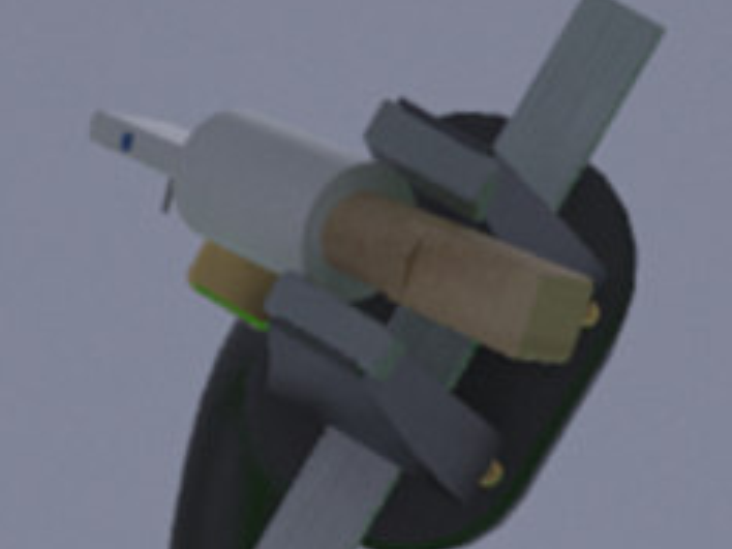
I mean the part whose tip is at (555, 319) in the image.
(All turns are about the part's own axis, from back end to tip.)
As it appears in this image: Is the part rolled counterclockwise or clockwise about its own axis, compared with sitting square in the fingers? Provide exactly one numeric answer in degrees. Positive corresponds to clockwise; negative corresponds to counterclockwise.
-19
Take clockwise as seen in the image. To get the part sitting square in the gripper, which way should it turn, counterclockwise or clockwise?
Clockwise
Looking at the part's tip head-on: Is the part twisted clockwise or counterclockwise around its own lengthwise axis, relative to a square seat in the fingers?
Counterclockwise
